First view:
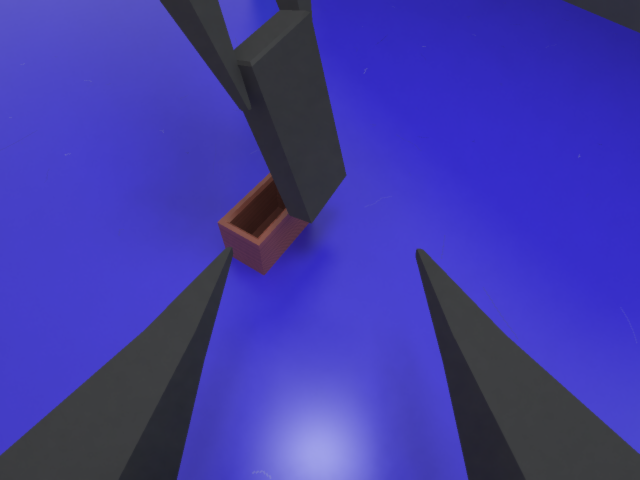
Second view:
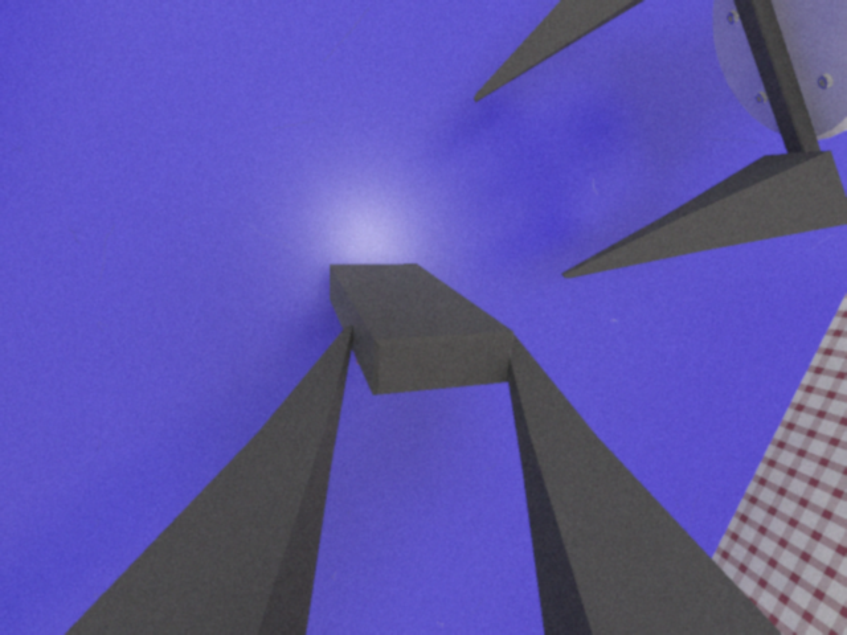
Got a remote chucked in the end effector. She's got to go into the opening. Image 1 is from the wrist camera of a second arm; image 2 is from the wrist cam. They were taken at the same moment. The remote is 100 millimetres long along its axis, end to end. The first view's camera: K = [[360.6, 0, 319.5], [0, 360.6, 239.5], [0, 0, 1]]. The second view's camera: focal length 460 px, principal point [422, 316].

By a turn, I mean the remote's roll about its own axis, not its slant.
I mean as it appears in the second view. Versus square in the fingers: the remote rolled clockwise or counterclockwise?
clockwise
